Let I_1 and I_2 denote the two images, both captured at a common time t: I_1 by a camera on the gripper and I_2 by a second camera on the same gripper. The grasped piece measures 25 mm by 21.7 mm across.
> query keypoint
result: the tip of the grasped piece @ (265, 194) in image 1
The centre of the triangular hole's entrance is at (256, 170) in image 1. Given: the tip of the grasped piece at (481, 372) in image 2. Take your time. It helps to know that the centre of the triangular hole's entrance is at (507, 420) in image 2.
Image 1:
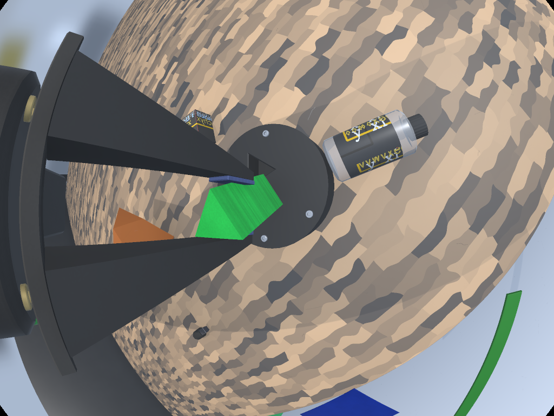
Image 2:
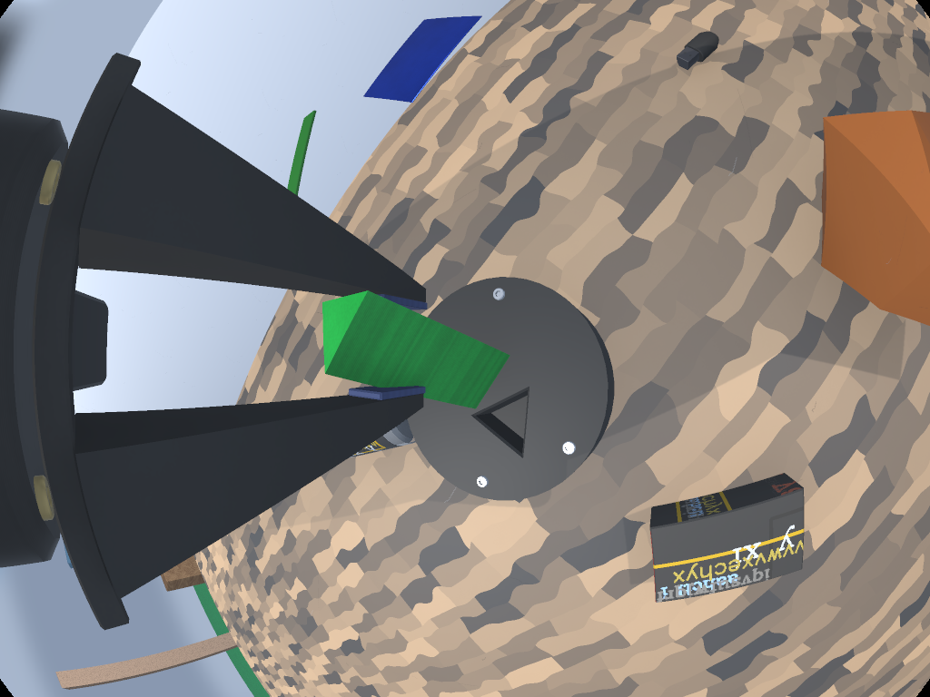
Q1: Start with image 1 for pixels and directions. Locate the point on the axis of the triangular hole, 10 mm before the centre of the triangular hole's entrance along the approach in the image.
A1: (248, 168)

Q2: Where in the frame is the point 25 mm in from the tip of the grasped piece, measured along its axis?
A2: (251, 201)

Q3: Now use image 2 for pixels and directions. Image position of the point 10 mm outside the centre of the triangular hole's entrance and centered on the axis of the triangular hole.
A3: (496, 422)

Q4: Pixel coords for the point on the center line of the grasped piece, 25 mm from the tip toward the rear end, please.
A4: (438, 358)

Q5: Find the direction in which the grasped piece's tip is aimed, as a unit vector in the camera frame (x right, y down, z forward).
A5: [0.62, 0.26, 0.74]

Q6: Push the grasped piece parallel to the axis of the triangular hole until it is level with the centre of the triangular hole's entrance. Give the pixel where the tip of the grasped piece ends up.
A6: (487, 373)

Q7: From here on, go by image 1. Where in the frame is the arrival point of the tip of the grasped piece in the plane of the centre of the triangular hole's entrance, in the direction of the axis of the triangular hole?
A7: (268, 194)

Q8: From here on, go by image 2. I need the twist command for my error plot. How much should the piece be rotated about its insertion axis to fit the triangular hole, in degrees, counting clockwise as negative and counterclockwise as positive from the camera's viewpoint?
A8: 28.8°

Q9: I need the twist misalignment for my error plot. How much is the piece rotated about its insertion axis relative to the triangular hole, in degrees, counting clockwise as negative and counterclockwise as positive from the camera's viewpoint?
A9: -28.8°

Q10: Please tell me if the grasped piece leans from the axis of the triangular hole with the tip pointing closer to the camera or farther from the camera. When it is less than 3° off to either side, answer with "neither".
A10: Closer

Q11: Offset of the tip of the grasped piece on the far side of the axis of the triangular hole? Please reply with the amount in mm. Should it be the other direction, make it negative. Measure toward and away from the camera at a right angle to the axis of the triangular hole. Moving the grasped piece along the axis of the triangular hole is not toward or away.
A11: 7.3

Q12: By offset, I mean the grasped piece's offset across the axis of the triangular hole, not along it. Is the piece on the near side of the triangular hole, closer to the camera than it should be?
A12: No
